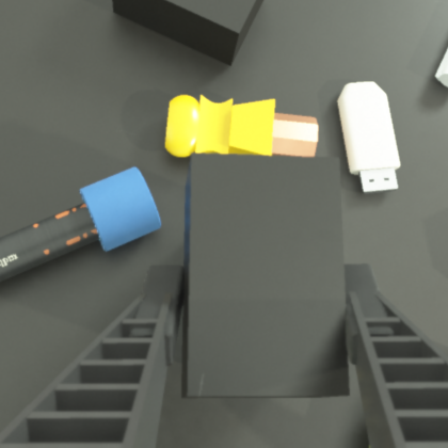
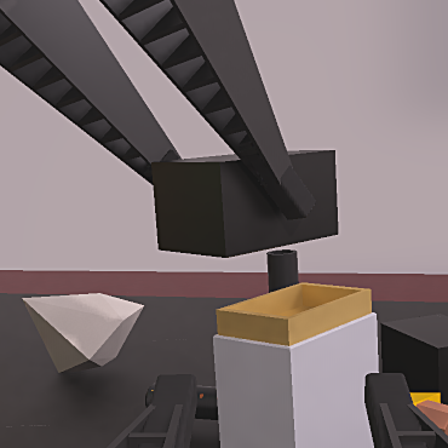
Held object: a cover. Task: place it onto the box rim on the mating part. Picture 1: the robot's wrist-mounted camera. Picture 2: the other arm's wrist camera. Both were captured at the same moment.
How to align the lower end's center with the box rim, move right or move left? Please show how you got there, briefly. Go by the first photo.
Lower end at (250, 289), box rim at (276, 263)
Gap along the axis ≈ 21.2 mm
Pushed straight on, it lands at (240, 300)
Its miss has a component of 35.8 px left
Scale that way ≈ 3.43 px/mm
Offset = 35.8 / 3.43 = 10.4 mm
So: Right

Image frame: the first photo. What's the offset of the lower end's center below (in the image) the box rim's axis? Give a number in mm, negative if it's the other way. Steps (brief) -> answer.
Lower end at (250, 289), box rim at (276, 263)
Gap along the axis ≈ 21.2 mm
Pushed straight on, it lands at (240, 300)
Its miss has a component of 36.9 px down in the image
Scale that way ≈ 3.46 px/mm
Offset = 36.9 / 3.46 = 10.7 mm
So: +10.7

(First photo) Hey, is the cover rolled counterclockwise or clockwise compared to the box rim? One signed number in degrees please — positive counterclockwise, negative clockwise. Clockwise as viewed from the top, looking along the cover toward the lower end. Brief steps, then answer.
Across its lower end, its midline runs from (183, 288) to (316, 290)
Matched to the box rim, that would run from (183, 296) to (315, 282)
So it's rolled about 7° clockwise
So: -7

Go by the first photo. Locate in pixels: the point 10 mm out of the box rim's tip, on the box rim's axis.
(282, 257)

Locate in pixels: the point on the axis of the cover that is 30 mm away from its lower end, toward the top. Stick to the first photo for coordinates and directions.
(267, 269)

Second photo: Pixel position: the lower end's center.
(250, 242)

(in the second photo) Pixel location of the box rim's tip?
(295, 299)

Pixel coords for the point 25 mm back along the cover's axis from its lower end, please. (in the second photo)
(245, 170)

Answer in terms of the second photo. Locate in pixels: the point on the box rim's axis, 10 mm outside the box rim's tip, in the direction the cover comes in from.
(294, 271)

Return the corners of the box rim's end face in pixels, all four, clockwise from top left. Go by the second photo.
(216, 309), (302, 282), (370, 289), (287, 319)

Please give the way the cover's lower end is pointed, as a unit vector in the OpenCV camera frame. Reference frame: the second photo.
[0.06, 0.98, 0.17]

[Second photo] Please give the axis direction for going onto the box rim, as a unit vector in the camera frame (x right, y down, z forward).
[0.06, 0.98, 0.17]

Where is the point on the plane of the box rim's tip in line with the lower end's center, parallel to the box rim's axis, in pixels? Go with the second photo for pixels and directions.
(253, 301)
